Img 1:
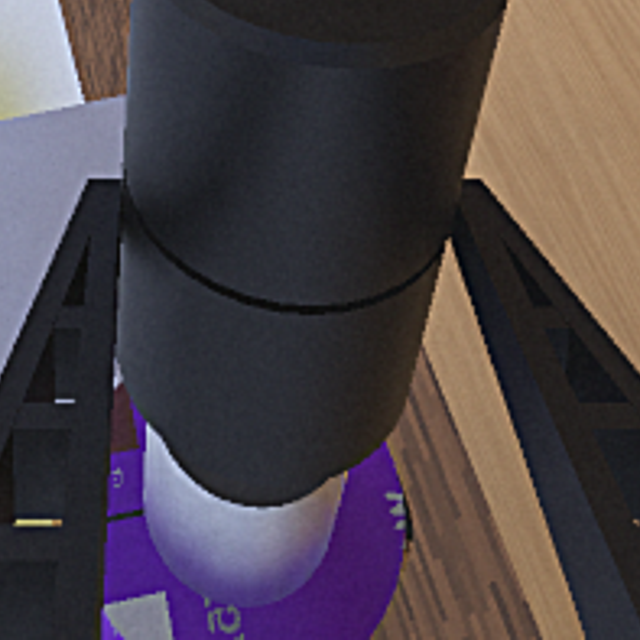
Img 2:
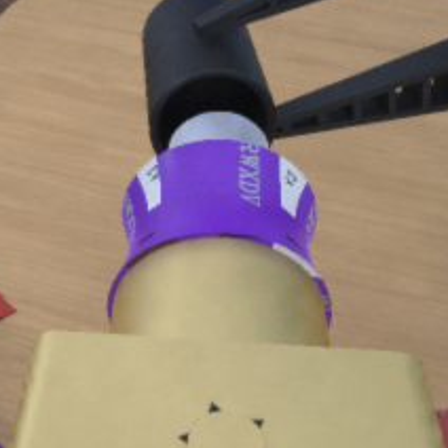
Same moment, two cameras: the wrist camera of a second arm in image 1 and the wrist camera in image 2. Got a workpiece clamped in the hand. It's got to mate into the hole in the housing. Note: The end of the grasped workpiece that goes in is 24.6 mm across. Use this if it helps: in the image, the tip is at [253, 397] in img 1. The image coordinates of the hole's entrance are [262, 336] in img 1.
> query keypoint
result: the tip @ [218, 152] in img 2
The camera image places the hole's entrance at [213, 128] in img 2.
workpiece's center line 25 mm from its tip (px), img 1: [239, 493]
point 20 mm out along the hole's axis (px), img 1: [246, 443]
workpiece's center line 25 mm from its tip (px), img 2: [217, 217]
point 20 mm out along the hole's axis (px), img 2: [222, 172]
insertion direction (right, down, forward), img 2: [-0.01, -0.60, 0.80]
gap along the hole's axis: 11.0 mm
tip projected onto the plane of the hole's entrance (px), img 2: [213, 129]
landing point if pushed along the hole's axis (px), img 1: [262, 336]
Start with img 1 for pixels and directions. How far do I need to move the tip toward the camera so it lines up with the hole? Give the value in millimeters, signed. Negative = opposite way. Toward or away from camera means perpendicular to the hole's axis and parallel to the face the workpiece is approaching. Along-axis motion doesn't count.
0.0
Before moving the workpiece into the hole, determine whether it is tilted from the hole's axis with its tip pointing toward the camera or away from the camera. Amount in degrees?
7 degrees toward
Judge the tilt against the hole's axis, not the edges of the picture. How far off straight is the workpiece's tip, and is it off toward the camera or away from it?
7°, toward the camera
